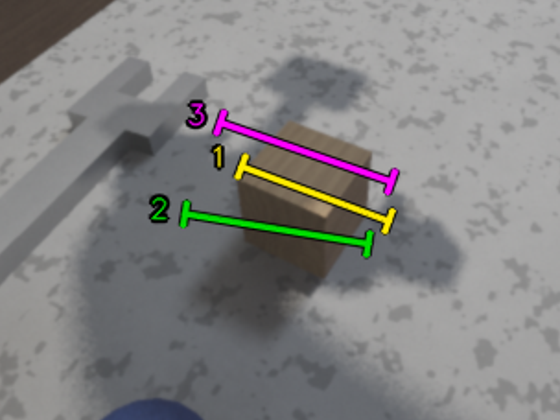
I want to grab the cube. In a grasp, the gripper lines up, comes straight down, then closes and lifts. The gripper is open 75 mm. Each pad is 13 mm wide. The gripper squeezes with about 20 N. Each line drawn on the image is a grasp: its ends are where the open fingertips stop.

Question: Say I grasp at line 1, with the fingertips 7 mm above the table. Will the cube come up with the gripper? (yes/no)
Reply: yes
